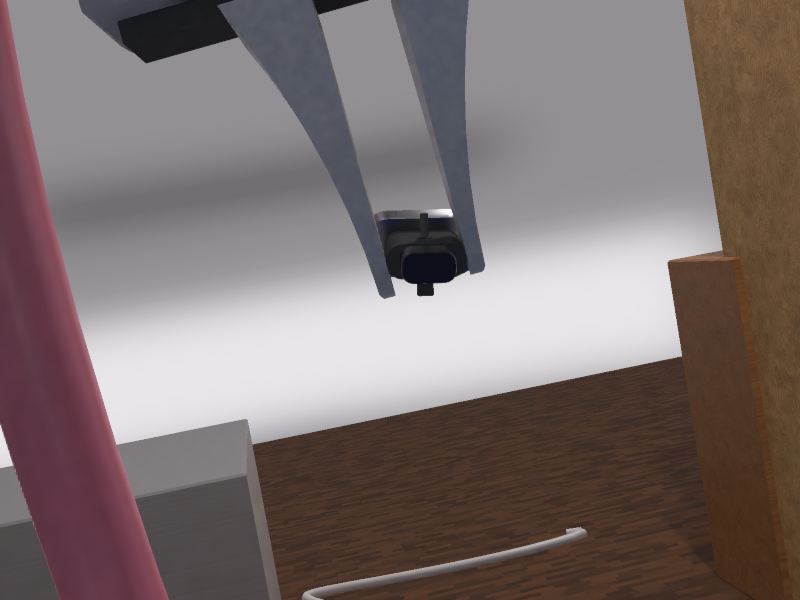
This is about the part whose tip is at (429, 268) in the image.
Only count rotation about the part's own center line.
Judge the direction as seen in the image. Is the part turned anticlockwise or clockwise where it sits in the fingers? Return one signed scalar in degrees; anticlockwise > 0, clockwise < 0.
-14

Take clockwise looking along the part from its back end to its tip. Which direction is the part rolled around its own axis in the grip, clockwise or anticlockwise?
anticlockwise

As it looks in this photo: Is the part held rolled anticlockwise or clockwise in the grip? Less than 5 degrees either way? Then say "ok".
clockwise
